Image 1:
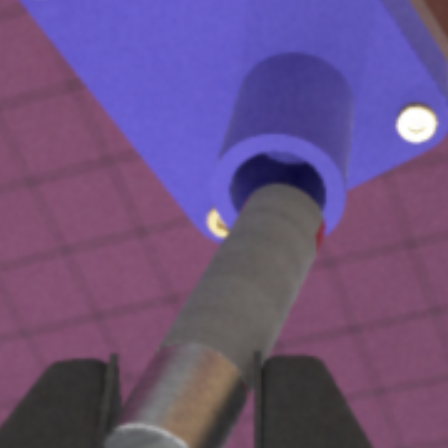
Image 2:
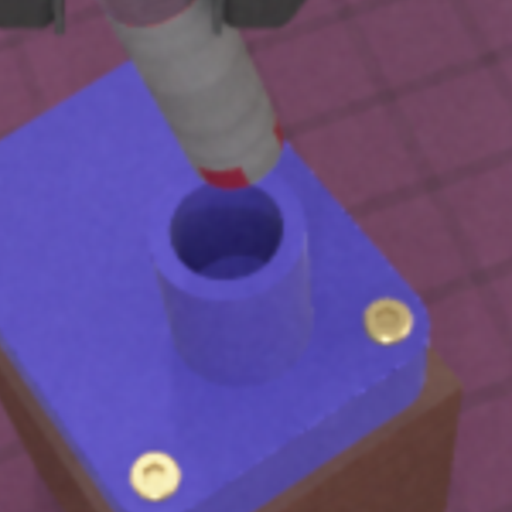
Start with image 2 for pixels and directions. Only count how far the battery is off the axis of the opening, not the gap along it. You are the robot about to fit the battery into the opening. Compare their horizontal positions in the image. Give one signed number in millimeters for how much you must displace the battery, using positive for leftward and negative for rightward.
+2 mm
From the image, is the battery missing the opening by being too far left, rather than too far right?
No
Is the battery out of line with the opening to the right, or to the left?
right
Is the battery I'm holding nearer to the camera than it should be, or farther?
It's farther than it should be.
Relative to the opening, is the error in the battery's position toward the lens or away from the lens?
Away from the lens
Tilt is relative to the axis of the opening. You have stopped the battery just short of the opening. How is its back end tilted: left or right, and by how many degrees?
Left, 10°
